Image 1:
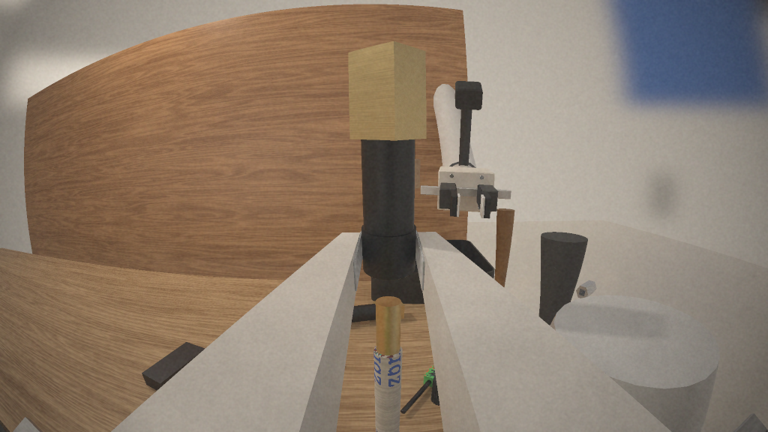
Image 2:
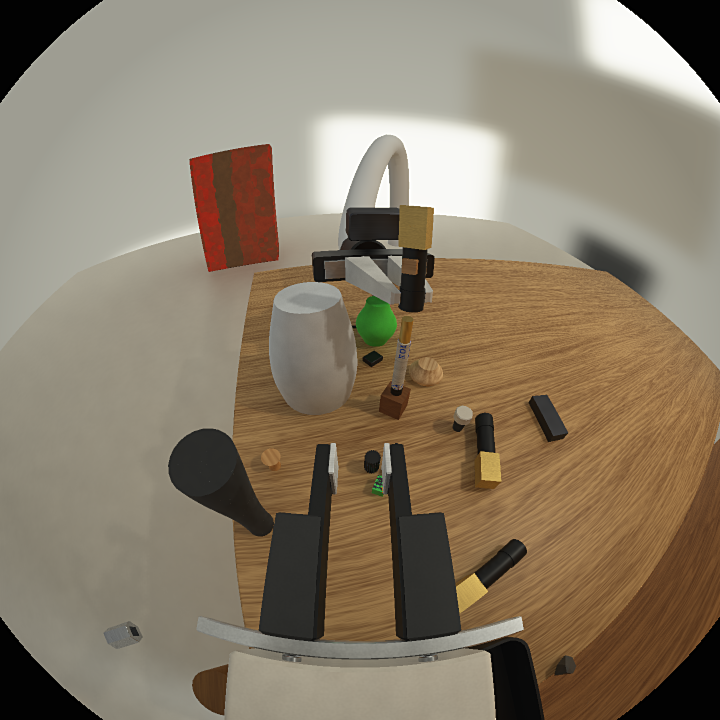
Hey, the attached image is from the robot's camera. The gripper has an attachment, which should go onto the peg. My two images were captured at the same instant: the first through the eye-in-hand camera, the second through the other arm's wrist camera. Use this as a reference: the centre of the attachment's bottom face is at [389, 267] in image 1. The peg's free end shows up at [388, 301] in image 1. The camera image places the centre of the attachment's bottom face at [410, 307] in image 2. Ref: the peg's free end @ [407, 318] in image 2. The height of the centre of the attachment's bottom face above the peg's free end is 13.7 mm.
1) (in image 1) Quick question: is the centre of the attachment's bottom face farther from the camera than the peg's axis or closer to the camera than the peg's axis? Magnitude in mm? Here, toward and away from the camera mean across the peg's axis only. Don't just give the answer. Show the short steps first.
Image 1: bottom at [389, 267], peg at [388, 301]
Image 2: bottom at [410, 307], peg at [407, 318]
Let g be the gap along the axis, d the offset away from image 1's camera, and s the offset to the right in image 1
s ≈ 0.2 mm
In image 1 it looks 14.0 mm out along the axis: 0.91 g + 0.42 d = 14.0
In image 2 it looks 9.8 mm out along the axis: 0.85 g - 0.48 d - 0.21 s = 9.8
Solving: g = 13.7 mm, d = 3.7 mm
Answer: farther, 3.7 mm
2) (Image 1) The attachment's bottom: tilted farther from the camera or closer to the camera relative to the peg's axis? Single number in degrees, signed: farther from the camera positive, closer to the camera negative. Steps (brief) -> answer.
If it were straight, the attachment would be seen about 72° from end-on
It's seen about 63° from end-on
Its rear end leans 72 - 63 = 9° closer to the camera, so its bottom points farther from the camera
Answer: 9
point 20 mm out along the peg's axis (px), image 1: [388, 255]
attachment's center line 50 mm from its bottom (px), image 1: [388, 145]
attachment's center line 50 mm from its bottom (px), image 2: [415, 250]
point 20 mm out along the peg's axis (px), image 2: [410, 299]
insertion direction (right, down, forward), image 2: [-0.02, 0.75, 0.66]
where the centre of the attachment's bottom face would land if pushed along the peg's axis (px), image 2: [408, 321]
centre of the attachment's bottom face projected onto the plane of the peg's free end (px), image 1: [389, 297]
